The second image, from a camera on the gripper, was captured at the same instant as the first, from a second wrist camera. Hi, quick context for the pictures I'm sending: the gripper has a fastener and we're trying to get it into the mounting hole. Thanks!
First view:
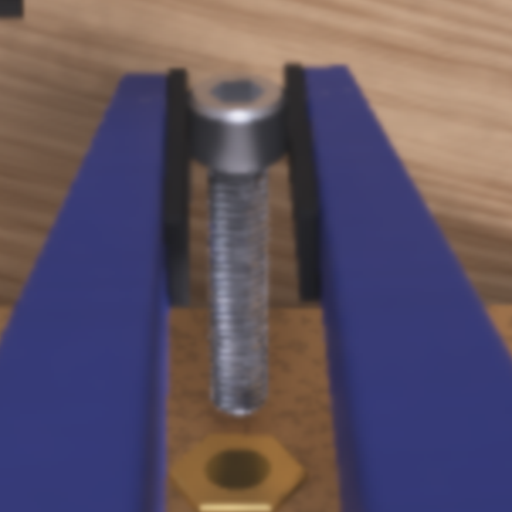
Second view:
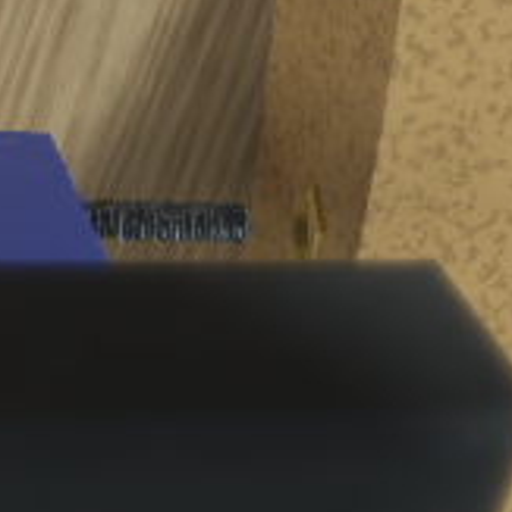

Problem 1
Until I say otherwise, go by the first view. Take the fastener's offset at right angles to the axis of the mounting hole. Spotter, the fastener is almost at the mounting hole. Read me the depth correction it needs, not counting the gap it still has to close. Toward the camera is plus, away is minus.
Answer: +2 mm

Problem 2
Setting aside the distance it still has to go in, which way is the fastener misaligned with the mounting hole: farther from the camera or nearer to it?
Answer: Farther

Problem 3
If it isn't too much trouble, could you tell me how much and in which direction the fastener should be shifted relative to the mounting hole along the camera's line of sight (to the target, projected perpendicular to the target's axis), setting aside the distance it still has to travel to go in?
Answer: 2 mm toward the camera
